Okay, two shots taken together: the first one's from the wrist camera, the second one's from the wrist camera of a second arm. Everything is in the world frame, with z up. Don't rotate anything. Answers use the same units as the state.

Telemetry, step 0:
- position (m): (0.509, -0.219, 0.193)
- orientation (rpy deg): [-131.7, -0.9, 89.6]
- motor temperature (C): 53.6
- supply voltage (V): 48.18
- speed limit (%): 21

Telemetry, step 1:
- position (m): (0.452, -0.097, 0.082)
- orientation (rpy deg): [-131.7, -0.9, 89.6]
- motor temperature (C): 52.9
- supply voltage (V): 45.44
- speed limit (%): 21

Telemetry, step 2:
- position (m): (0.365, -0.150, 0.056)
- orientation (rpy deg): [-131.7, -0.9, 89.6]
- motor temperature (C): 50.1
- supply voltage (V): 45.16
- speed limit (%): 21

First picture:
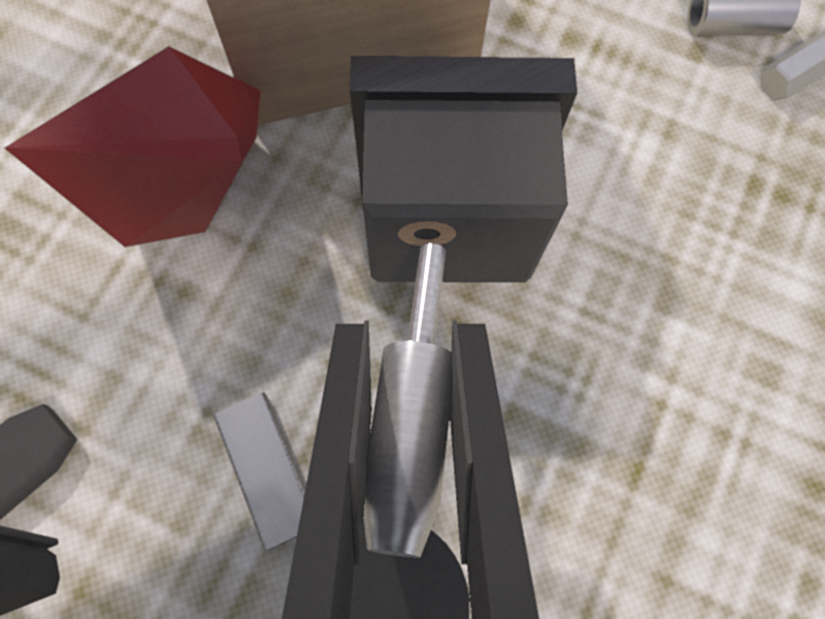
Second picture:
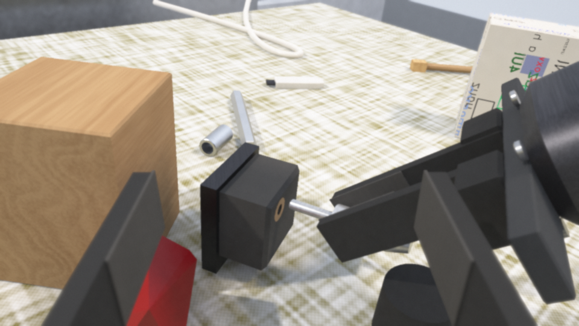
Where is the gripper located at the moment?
(0.365, -0.150, 0.056)
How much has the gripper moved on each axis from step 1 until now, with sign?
(-0.087, -0.053, -0.026)
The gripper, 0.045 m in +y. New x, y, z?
(0.365, -0.105, 0.056)
